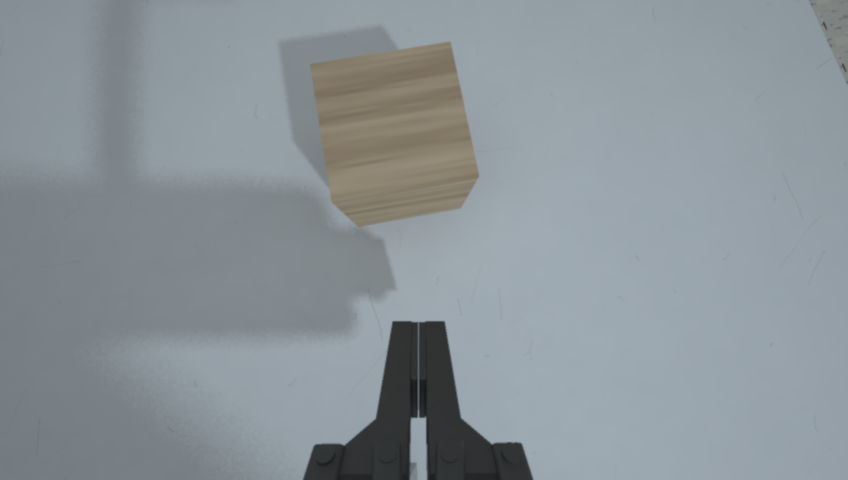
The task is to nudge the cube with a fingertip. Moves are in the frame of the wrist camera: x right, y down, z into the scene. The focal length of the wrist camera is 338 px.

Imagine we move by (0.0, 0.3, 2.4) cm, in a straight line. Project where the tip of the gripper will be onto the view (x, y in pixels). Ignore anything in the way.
(418, 331)

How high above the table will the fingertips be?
1.7 cm

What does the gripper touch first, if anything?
Nothing

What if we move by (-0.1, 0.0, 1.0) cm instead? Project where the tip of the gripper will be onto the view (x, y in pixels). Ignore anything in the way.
(416, 333)
